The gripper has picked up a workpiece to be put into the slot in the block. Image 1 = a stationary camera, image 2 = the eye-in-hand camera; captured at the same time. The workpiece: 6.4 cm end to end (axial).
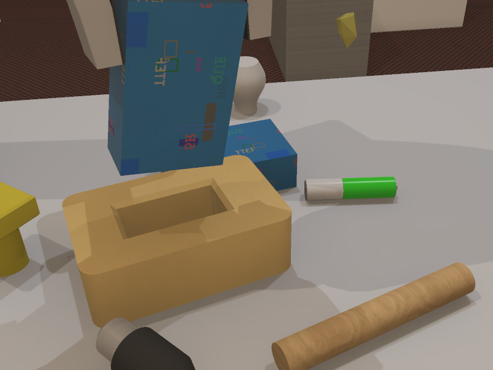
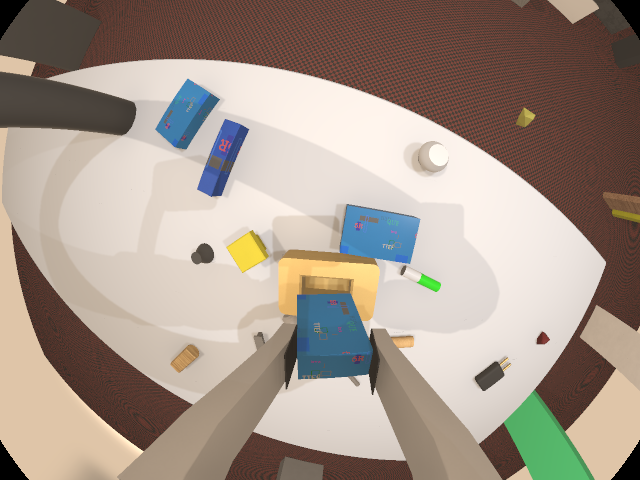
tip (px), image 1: [165, 156]
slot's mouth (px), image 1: [171, 206]
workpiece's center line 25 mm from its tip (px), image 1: [170, 98]
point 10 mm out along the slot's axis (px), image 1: [168, 186]
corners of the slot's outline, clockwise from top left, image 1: [115, 205], [210, 181], [228, 207], [127, 235]
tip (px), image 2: [323, 305]
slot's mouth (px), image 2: [325, 290]
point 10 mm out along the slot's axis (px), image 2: [324, 295]
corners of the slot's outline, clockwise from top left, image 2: [301, 277], [351, 281], [348, 303], [301, 299]
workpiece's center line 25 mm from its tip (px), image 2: [327, 324]
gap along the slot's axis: 24.6 mm
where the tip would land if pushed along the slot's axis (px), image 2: [325, 291]
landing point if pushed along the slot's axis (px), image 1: [172, 207]

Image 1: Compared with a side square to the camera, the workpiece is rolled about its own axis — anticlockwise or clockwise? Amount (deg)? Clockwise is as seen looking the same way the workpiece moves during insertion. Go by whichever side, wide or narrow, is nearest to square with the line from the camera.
anticlockwise, 20.6 degrees

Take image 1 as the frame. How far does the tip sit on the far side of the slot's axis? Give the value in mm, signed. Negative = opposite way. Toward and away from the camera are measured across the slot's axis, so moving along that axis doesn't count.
-0.7

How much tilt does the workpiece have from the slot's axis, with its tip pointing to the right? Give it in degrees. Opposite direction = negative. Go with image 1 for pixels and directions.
-10.7

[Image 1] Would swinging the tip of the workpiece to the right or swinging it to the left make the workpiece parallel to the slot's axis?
right
